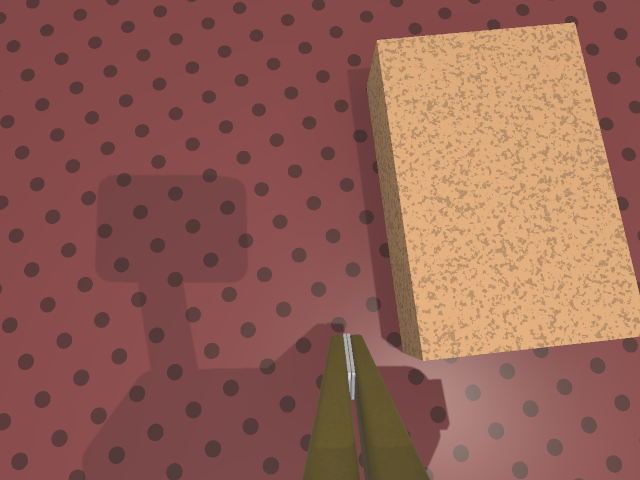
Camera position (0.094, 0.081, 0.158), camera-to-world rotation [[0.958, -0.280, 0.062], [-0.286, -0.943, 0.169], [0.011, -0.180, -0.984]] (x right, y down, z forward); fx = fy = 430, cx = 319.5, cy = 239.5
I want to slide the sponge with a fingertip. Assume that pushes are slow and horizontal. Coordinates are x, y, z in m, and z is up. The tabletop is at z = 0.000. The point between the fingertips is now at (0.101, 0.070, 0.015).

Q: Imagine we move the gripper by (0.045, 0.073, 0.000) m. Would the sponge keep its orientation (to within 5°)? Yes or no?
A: No

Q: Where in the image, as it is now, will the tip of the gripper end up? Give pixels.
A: (405, 109)

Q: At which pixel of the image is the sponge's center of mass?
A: (486, 192)

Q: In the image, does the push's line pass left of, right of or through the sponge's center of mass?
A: Left of it
